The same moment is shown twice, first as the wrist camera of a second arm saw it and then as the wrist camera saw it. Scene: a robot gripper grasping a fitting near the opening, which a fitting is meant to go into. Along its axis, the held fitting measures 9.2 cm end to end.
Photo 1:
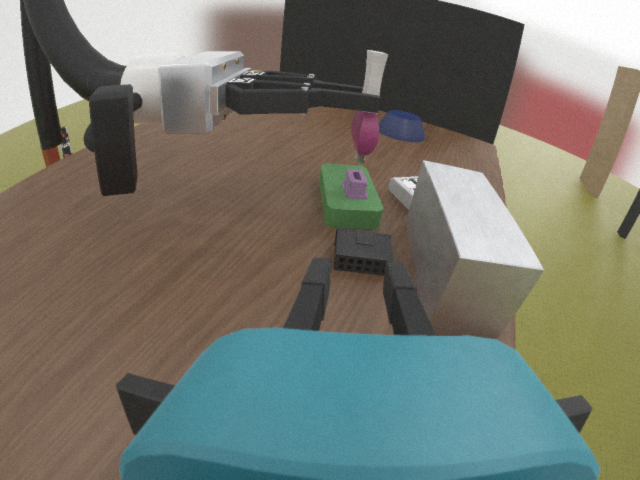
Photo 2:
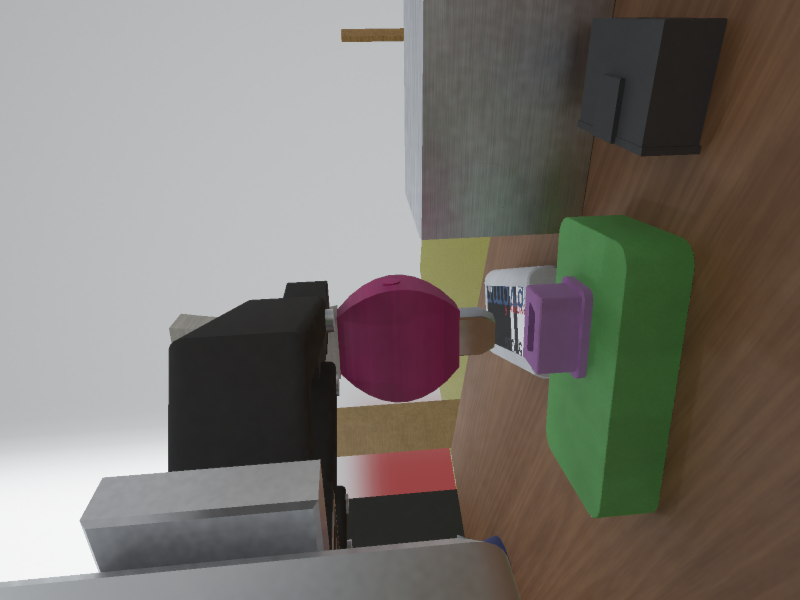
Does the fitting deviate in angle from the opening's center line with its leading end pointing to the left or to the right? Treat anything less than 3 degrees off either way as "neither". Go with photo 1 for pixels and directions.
neither
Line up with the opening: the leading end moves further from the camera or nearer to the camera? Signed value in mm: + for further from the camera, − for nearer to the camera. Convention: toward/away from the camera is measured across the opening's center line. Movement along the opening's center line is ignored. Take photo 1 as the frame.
0
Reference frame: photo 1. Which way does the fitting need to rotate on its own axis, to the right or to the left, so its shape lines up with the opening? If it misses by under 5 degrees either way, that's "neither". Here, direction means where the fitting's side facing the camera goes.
neither
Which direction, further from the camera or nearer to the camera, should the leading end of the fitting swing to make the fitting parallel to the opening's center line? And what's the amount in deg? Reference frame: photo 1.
0 degrees
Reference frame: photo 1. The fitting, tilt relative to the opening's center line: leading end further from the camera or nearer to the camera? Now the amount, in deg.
0 degrees
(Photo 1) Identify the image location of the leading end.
[358, 163]
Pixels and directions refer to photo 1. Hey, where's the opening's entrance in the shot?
[356, 175]
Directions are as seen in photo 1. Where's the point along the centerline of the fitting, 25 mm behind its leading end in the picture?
[363, 134]
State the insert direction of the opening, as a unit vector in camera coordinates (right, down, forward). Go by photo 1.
[-0.10, 0.79, 0.61]
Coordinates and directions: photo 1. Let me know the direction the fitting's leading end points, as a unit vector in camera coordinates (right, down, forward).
[-0.10, 0.79, 0.60]
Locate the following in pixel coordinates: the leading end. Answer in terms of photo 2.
[493, 332]
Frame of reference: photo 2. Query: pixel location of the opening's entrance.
[531, 329]
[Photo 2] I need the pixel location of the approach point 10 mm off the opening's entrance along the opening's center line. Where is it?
[498, 331]
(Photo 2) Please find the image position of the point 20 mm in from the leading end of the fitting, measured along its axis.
[427, 336]
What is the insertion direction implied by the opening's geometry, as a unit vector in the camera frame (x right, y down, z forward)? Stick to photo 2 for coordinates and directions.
[0.99, -0.06, 0.09]
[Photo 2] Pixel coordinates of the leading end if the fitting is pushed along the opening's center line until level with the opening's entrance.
[531, 329]
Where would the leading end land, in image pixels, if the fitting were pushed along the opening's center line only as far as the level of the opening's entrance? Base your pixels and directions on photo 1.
[356, 175]
